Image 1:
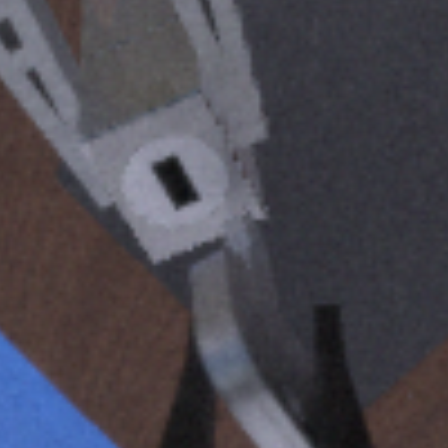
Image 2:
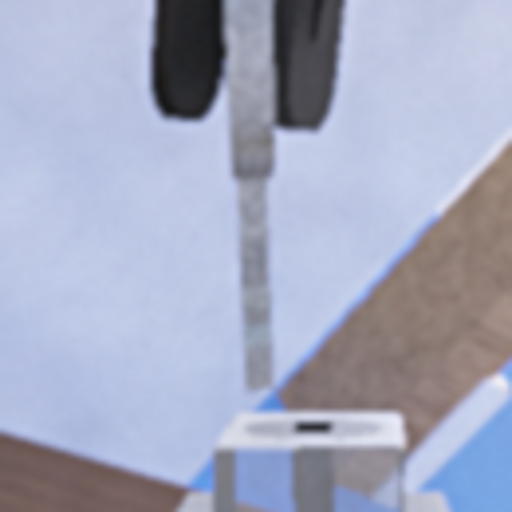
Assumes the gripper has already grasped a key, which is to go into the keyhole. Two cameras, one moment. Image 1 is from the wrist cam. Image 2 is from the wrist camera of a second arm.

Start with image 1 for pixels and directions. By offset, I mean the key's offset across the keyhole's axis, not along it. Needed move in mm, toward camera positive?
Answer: 4.9 mm
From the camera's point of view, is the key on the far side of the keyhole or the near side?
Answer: The far side
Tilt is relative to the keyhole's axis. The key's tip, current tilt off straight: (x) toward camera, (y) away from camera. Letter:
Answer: y
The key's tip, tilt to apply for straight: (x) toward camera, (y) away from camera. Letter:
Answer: x
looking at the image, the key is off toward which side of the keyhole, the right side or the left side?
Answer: the right side
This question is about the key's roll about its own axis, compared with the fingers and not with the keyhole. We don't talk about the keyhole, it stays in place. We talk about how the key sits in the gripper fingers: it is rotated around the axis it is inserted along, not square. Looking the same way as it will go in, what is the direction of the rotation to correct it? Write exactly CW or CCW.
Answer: CW
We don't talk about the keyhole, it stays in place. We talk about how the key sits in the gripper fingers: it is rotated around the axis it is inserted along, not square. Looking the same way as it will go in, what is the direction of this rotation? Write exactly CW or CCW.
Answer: CCW
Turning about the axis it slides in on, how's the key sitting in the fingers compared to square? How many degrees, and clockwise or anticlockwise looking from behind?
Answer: 30 degrees anticlockwise
